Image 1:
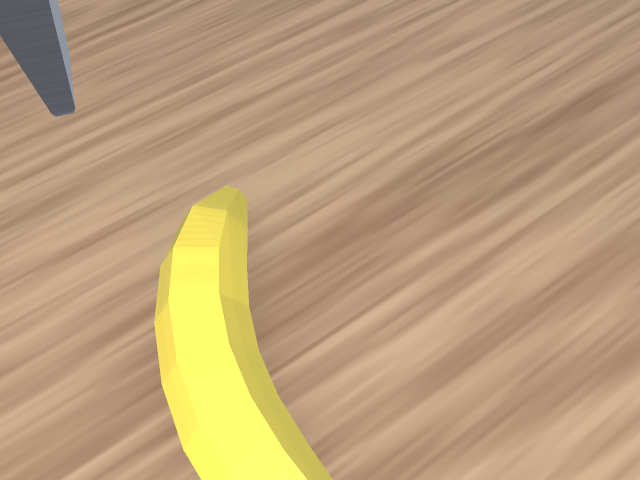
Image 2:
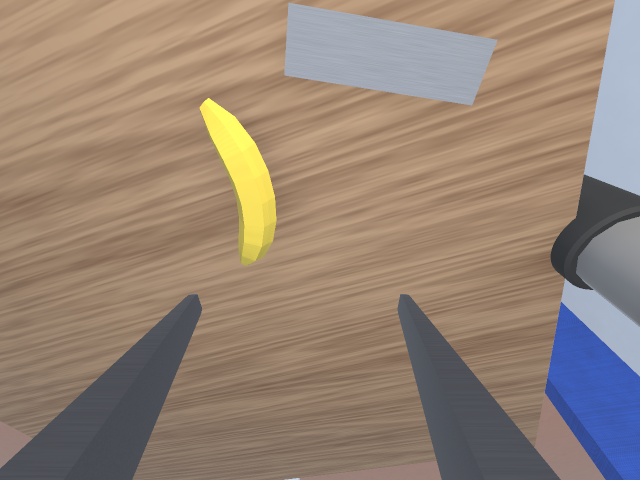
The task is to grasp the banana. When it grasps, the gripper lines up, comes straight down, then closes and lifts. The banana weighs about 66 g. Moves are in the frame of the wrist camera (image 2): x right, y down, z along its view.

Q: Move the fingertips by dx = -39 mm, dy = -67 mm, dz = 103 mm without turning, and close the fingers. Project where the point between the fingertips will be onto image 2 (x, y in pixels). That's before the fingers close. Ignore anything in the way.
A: (260, 189)

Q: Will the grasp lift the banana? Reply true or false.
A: true

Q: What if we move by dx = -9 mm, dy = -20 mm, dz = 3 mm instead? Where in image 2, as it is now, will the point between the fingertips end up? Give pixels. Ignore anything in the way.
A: (279, 254)

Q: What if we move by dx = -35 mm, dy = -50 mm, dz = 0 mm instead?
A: (217, 185)

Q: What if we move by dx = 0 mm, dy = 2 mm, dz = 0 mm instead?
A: (299, 306)

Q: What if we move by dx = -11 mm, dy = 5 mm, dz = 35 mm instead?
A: (283, 296)

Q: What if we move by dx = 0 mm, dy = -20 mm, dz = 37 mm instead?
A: (304, 250)

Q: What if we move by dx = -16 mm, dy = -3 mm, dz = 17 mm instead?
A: (268, 286)

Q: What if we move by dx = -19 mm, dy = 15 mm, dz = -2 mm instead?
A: (252, 338)

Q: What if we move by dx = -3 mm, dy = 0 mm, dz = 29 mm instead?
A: (298, 289)
